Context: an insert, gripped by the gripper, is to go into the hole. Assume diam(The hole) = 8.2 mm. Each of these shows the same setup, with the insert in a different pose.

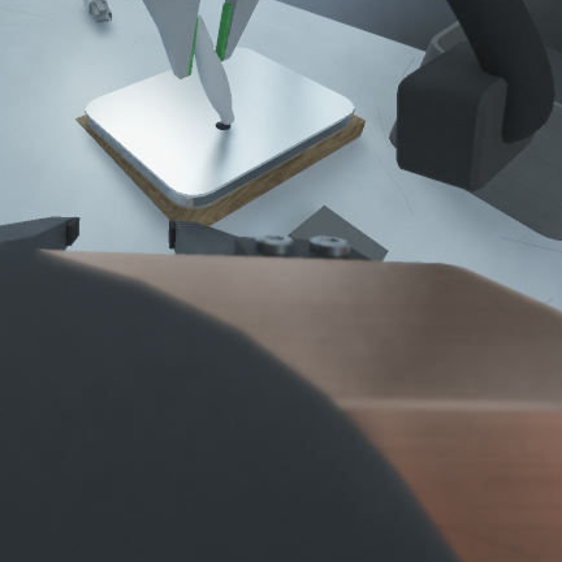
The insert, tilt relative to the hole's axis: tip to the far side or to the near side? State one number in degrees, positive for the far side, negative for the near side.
17

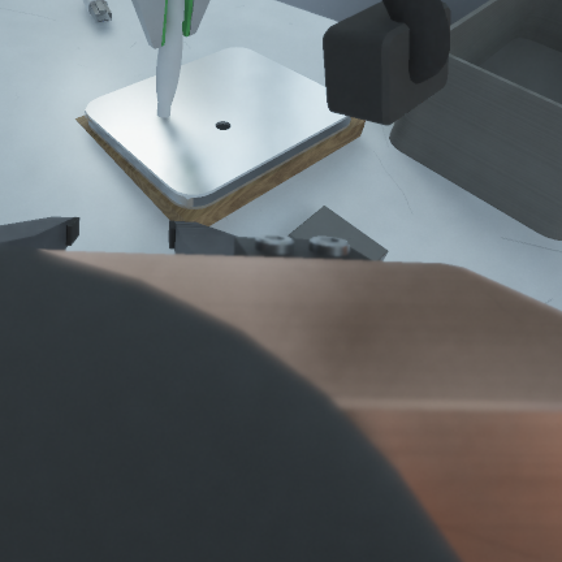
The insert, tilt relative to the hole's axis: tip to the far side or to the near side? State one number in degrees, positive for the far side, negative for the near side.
-12

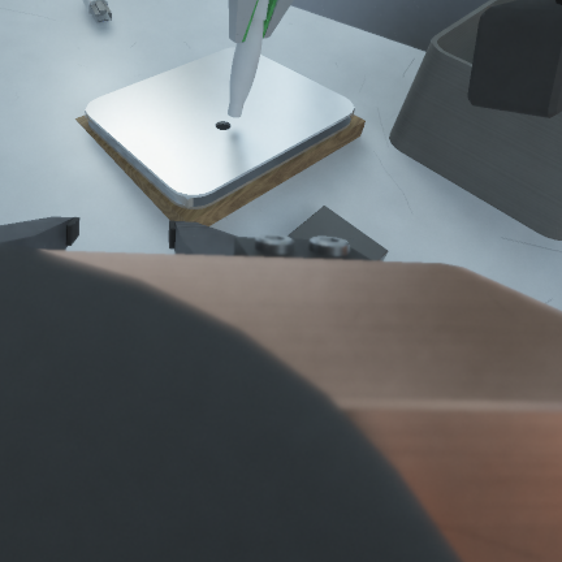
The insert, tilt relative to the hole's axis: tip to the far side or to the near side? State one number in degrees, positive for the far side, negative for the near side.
-8
